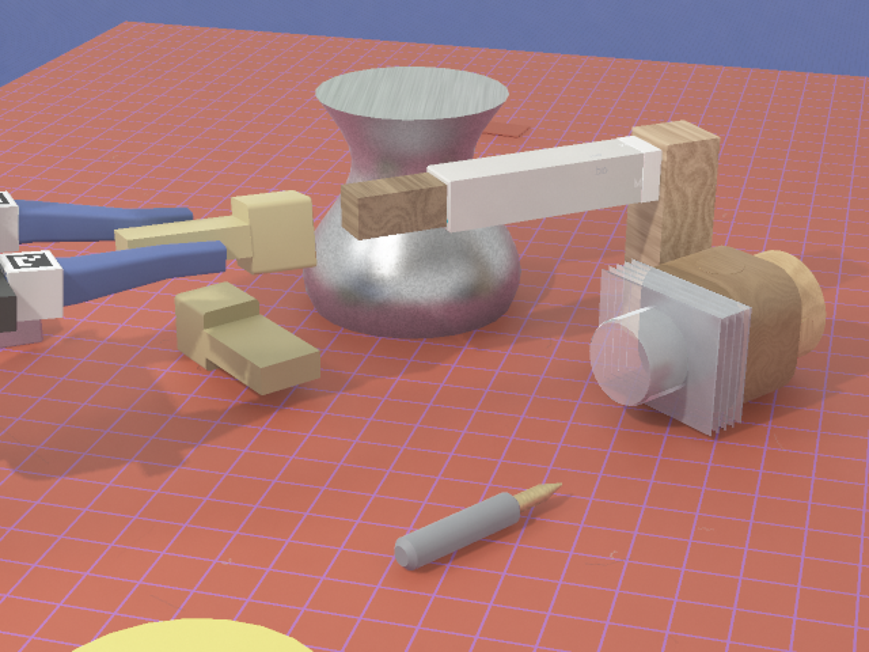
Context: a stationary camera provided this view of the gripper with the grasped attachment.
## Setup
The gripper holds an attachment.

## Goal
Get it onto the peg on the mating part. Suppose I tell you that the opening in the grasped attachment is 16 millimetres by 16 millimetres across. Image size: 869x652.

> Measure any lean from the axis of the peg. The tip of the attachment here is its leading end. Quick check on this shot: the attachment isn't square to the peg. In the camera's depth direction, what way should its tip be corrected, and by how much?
Away from the camera, 4°

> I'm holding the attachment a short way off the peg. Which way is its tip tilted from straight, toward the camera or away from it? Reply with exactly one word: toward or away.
toward

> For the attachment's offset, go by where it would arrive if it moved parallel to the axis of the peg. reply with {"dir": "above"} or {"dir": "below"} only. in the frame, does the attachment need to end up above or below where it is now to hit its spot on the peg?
{"dir": "above"}

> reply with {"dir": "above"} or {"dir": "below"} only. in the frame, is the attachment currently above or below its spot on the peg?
{"dir": "below"}

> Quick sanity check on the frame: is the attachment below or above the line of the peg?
Below
